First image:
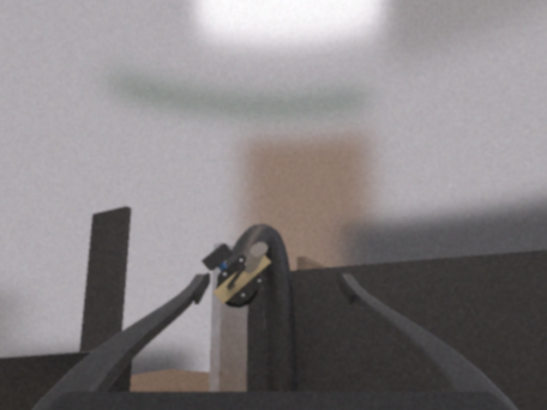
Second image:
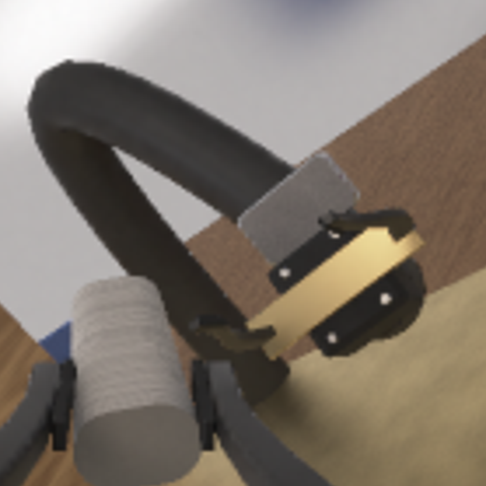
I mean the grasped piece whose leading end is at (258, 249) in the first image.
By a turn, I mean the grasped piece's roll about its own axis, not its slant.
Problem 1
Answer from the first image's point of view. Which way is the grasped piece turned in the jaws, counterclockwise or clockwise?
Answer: Clockwise
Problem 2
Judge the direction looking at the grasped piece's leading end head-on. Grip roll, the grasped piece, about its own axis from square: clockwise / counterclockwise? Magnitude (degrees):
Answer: Clockwise, 9°
